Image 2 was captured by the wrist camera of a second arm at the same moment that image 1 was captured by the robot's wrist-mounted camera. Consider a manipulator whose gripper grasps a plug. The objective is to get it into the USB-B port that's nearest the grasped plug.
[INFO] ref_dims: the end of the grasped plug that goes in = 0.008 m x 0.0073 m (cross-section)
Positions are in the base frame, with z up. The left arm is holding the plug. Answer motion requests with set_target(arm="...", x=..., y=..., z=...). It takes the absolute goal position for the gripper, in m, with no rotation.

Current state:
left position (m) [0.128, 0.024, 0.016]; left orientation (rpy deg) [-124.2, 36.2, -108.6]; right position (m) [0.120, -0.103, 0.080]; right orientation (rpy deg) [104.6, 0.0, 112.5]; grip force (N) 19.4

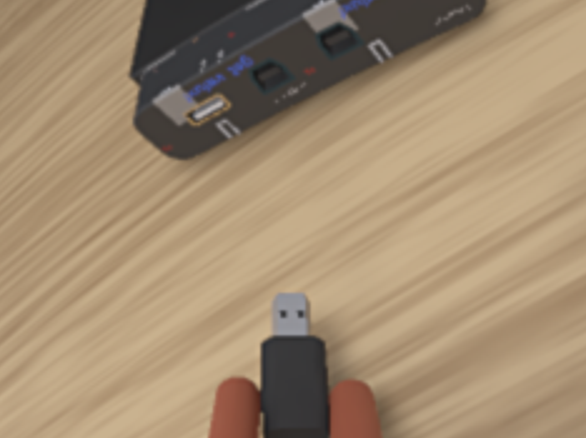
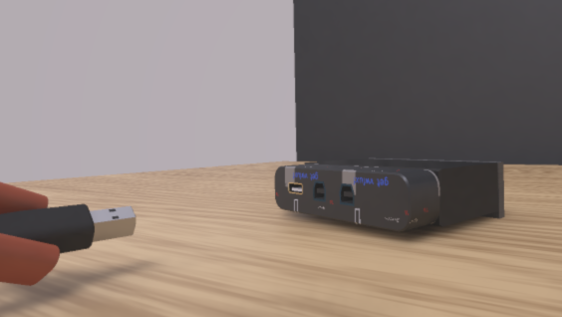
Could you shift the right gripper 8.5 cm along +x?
set_target(arm="right", x=0.205, y=-0.103, z=0.080)
